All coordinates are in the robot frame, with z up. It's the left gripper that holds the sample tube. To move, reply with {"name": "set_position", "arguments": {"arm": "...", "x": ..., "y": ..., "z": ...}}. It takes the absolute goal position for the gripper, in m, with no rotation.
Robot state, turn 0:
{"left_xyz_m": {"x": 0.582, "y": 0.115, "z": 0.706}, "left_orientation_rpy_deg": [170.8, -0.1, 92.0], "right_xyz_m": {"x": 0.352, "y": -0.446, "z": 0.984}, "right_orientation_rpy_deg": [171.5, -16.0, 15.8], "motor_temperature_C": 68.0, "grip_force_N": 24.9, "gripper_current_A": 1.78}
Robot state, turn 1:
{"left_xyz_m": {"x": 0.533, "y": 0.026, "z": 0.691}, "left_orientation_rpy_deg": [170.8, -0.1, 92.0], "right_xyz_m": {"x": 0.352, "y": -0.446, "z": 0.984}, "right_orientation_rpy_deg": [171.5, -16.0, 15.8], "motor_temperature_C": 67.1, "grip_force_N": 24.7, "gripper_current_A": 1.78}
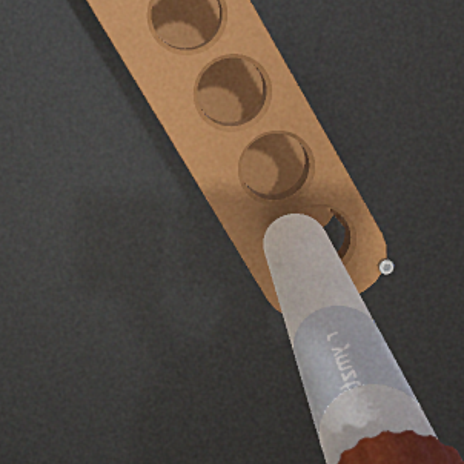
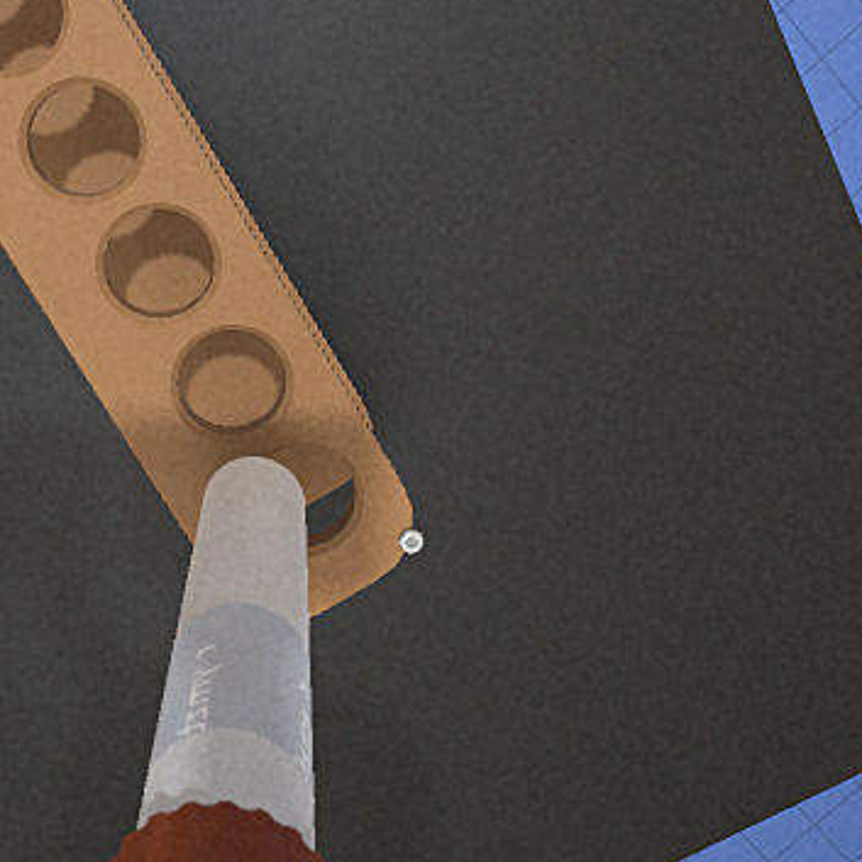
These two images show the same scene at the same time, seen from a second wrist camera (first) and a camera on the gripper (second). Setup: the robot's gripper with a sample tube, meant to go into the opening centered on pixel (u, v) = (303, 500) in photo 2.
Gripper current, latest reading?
1.78 A

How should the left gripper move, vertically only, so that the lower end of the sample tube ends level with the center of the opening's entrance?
{"name": "set_position", "arguments": {"arm": "left", "x": 0.533, "y": 0.026, "z": 0.680}}

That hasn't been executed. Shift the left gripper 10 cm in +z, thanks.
{"name": "set_position", "arguments": {"arm": "left", "x": 0.533, "y": 0.026, "z": 0.791}}

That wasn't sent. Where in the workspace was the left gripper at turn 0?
{"x": 0.582, "y": 0.115, "z": 0.706}

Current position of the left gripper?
{"x": 0.533, "y": 0.026, "z": 0.691}
